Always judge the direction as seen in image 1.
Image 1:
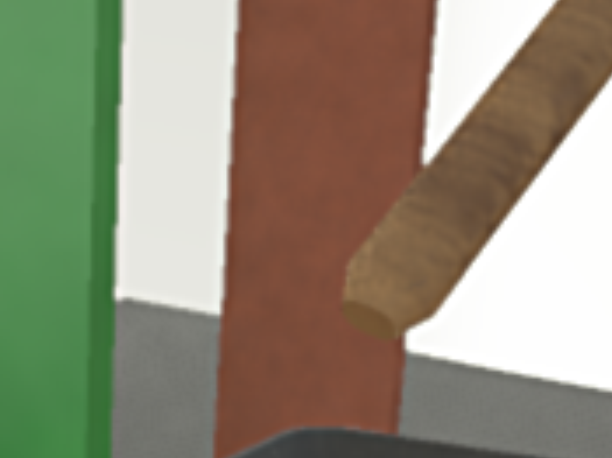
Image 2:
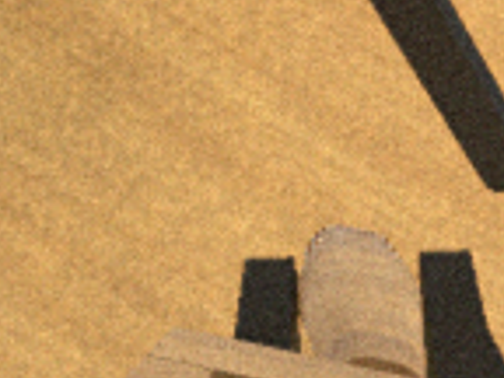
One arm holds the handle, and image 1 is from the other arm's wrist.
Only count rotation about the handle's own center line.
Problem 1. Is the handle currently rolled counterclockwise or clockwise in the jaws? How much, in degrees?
Counterclockwise, 14°
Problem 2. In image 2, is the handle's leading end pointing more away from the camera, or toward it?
Away
